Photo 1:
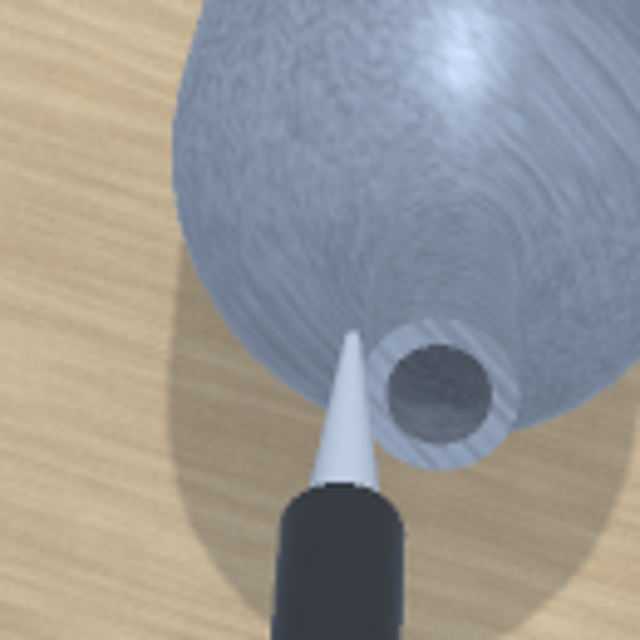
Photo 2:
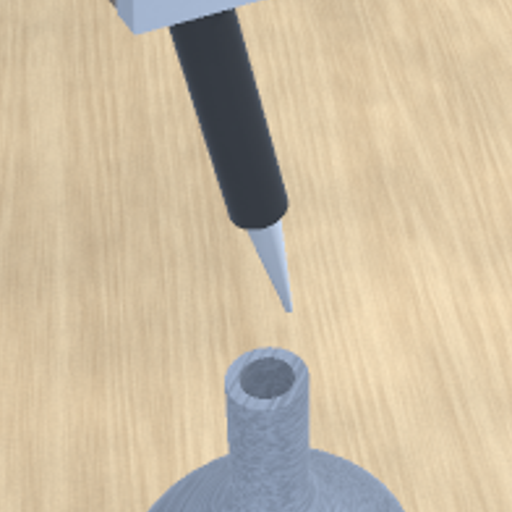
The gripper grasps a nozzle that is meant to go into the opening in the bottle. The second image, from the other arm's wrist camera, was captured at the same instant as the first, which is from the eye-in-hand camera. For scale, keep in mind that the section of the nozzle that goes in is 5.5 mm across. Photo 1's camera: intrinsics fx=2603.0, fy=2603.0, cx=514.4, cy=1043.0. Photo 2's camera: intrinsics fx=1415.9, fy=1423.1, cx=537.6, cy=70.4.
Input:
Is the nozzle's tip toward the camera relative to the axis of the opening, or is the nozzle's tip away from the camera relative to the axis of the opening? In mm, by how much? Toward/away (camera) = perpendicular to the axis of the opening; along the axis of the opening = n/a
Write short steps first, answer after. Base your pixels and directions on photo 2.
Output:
Photo 2: leading end at (289, 310), opening at (267, 377)
Photo 1: leading end at (352, 337), opening at (439, 395)
Let g be the gap along the axis, d the offset away from photo 2's camera, and s the offset to the right in photo 2
s ≈ 3.5 mm
In photo 2 it looks 9.7 mm out along the axis: 0.67 g + 0.74 d - 0.01 s = 9.7
In photo 1 it looks -6.4 mm across the axis (right is positive): -0.92 d + 0.39 s = -6.4
Solving: g = 5.2 mm, d = 8.4 mm
Final answer: away, 8.4 mm

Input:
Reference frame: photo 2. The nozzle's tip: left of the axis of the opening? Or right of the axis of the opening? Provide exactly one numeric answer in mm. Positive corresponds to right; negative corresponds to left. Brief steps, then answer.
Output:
Leading end at (289, 310), opening at (267, 377)
Gap along the axis ≈ 5.2 mm
Pushed straight in, it lands at (289, 334)
Its miss has a component of 23.5 px right
Scale that way ≈ 6.79 px/mm
Offset = 23.5 / 6.79 = 3.5 mm
Final answer: 3.5

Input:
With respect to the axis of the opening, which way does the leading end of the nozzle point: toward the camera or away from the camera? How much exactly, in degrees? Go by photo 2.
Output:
away, 5°

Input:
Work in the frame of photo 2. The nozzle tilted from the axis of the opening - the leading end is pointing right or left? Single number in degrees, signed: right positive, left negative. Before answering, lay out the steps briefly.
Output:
Leading end at (289, 310)
50 mm back along its center line: (214, 60)
If it were straight, that would be at (285, 33)
The difference has a component of 70.6 px left
At about 7.94 px/mm, that's 70.6 / 7.94 = 8.9 mm
Its rear end leans asin(8.9 / 50) = 10° that way, so its leading end points right
Final answer: 10

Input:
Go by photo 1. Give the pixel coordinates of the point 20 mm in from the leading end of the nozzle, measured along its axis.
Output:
(343, 508)

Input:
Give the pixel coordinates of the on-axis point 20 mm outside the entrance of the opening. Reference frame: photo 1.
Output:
(435, 514)

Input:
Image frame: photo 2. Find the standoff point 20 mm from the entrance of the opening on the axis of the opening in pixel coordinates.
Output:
(264, 278)

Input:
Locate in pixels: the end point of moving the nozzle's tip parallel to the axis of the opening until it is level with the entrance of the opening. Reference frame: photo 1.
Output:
(355, 309)
